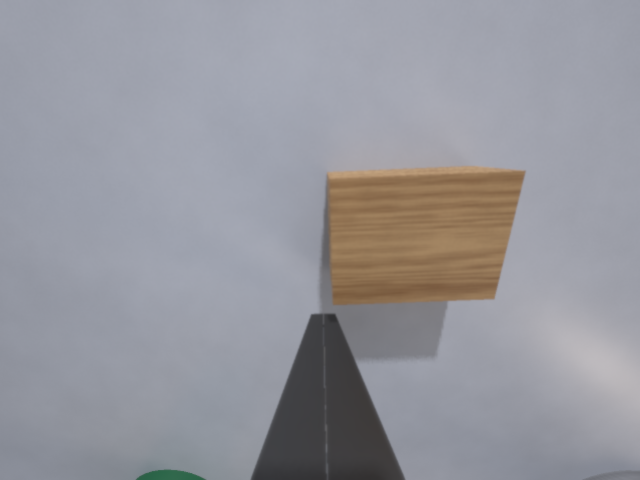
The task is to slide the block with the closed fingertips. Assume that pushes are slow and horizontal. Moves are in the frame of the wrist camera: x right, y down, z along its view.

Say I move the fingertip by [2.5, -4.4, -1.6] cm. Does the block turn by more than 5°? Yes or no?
Yes

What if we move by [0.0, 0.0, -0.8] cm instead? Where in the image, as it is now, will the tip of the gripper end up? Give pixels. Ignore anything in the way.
[323, 327]

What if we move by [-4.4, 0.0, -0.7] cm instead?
[220, 326]

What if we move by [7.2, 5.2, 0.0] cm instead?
[482, 436]

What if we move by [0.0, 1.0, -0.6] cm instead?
[323, 348]
